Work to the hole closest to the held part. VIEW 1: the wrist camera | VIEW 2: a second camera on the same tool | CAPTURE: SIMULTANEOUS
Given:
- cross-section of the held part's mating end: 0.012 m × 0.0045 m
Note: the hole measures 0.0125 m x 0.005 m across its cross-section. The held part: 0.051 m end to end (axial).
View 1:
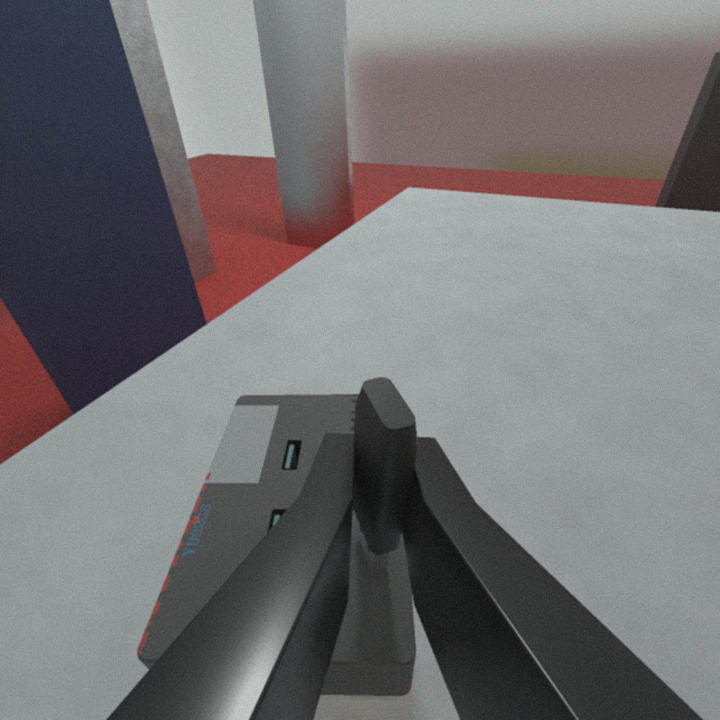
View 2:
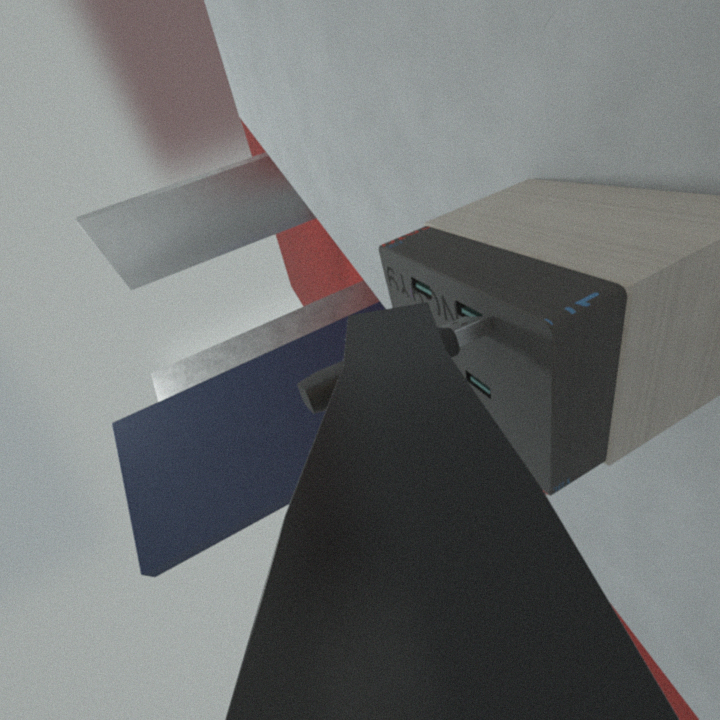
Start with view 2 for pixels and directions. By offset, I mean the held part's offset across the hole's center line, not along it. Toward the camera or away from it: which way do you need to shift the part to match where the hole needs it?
Away
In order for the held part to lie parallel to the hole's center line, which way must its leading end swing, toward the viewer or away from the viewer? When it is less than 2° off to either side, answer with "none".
Toward
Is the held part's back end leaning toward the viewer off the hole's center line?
Yes
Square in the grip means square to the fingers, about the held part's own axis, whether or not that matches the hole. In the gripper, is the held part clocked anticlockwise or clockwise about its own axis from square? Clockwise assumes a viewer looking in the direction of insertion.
Anticlockwise
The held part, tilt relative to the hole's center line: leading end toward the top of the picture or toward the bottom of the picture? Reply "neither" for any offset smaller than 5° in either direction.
neither
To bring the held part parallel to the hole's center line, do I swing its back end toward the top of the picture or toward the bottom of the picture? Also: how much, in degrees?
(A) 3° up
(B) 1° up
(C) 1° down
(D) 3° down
D
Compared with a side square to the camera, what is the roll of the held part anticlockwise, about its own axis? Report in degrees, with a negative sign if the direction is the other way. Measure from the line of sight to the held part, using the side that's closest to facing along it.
-14
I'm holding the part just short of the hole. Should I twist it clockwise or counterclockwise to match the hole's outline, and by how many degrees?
Clockwise, 22 degrees.
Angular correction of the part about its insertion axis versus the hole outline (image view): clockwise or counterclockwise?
clockwise
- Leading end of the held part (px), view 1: (371, 546)
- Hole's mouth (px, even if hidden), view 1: (372, 529)
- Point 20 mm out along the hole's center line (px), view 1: (371, 483)
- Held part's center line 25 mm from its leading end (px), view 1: (377, 488)
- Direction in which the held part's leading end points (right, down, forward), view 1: [-0.04, 0.80, 0.60]
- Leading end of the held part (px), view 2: (478, 323)
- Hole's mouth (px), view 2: (469, 314)
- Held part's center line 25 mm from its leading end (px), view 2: (399, 357)
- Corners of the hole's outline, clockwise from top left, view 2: (455, 299), (482, 314), (484, 329), (457, 314)
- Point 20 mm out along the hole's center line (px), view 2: (409, 343)
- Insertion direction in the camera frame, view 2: [0.88, -0.43, 0.21]
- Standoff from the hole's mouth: 1.1 mm
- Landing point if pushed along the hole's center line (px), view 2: (481, 322)
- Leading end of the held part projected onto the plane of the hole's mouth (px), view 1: (371, 549)
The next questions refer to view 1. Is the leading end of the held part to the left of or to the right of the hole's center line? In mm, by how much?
0.6 mm left
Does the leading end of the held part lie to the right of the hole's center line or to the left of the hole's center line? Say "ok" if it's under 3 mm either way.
ok
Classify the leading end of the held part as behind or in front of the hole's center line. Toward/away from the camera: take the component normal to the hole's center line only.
In front
